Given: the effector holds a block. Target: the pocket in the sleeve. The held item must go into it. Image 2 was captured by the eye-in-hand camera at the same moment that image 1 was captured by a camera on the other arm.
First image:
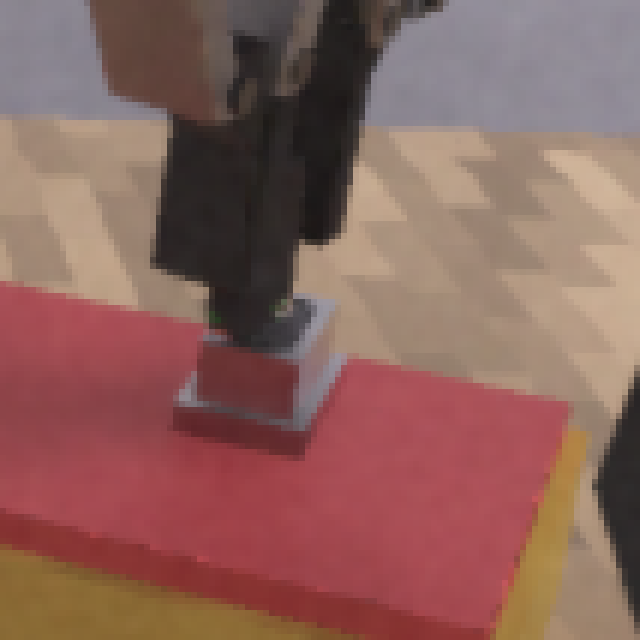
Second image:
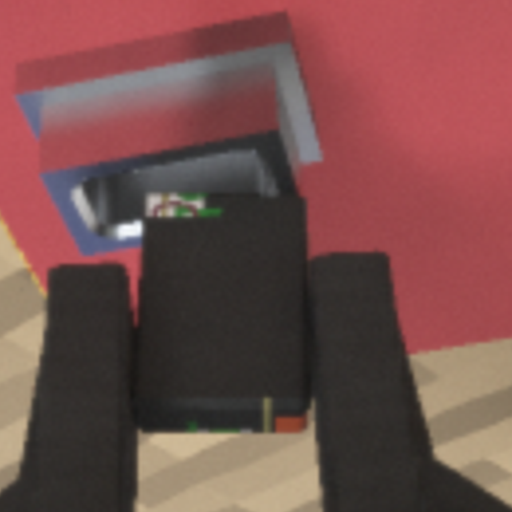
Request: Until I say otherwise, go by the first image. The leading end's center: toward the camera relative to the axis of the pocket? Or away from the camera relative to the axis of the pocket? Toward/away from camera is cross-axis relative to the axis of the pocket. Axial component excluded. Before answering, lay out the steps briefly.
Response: The first image: leading end at [248, 323], pocket at [271, 320]
The second image: leading end at [226, 208], pocket at [175, 196]
Let g be the gap along the axis, d the offset away from the first image's camera, and s the offset to the right in the first image
s ≈ -2.9 mm
In the first image it looks -0.8 mm out along the axis: 0.92 g + 0.39 d = -0.8
In the second image it looks 4.7 mm across the axis (right is positive): -0.91 d - 0.42 s = 4.7
Solving: g = 0.8 mm, d = -3.8 mm
Answer: toward

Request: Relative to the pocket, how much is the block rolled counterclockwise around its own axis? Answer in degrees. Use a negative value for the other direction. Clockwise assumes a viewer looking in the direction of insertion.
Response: -12

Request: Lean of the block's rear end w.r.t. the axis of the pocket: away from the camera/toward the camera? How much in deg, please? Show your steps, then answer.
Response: If it were straight, the block would be seen about 67° from end-on
It's seen about 72° from end-on
Its rear end leans 72 - 67 = 5° away from the camera, so its leading end points toward the camera
Answer: away, 5°
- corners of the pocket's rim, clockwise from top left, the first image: [258, 292], [314, 304], [284, 350], [226, 337]
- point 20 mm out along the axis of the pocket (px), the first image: [290, 178]
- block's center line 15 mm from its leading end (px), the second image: [222, 349]
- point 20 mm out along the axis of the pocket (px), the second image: [181, 381]
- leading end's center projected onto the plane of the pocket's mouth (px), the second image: [226, 201]
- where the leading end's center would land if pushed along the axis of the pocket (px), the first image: [247, 328]

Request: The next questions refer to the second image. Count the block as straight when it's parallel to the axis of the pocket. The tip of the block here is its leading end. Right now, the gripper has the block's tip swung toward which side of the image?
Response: Right

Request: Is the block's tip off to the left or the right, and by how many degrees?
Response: The right, 4°
